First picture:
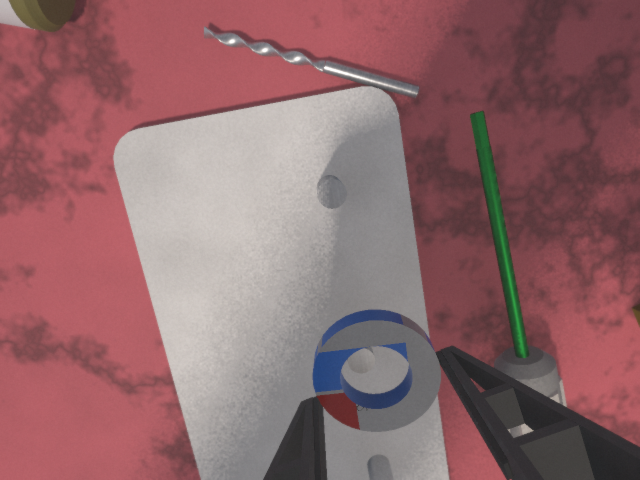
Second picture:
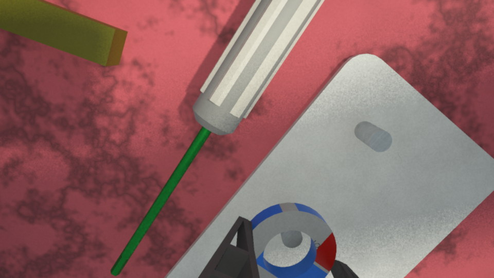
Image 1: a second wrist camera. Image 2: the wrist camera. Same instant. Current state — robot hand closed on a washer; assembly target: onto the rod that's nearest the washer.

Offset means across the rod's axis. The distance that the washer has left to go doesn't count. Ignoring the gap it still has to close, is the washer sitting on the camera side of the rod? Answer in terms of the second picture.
Yes
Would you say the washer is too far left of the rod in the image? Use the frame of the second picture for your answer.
Yes
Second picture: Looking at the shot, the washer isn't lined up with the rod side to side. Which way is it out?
Left
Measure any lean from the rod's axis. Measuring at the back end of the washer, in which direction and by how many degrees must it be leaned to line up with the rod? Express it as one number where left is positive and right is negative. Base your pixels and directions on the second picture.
+5°
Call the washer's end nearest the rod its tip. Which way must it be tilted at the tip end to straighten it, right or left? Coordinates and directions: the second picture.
right
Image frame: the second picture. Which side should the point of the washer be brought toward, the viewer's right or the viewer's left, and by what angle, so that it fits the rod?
The viewer's right, 5°
